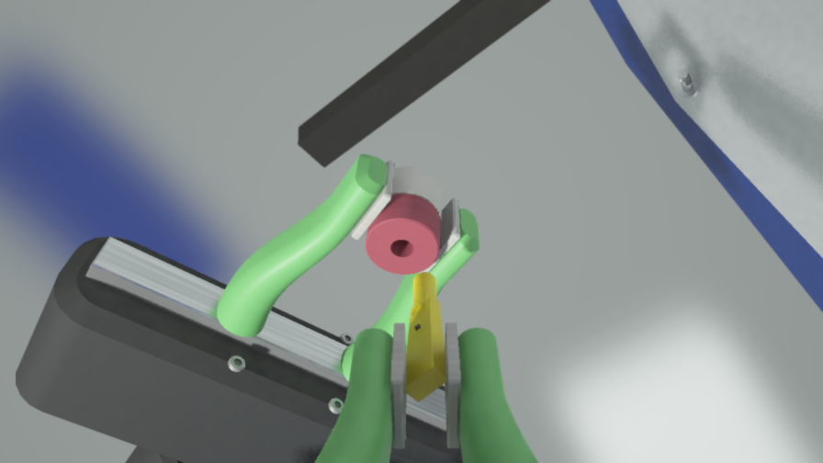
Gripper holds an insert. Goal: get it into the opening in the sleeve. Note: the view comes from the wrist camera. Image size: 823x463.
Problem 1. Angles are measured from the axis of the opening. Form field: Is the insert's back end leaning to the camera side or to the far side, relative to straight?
The back end leans 10.3° to the camera side.
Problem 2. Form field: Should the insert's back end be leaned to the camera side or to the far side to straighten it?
The back end should be leaned 10.3° to the far side.
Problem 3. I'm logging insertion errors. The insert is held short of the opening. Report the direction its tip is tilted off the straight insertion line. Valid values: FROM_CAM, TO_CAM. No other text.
FROM_CAM
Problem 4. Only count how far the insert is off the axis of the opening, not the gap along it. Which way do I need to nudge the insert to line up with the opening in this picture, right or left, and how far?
Left, 6 mm
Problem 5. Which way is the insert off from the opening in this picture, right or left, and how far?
Right, 6 mm
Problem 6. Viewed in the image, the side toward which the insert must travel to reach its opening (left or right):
Left
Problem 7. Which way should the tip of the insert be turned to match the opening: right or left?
Right
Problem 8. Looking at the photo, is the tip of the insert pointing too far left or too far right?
It's pointing too far left.
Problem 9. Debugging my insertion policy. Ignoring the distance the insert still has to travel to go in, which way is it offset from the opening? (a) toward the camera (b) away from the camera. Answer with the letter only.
a
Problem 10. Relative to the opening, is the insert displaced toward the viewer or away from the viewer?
Toward the viewer
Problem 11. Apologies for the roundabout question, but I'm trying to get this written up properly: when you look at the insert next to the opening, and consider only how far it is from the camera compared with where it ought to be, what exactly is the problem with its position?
It's too close to the camera
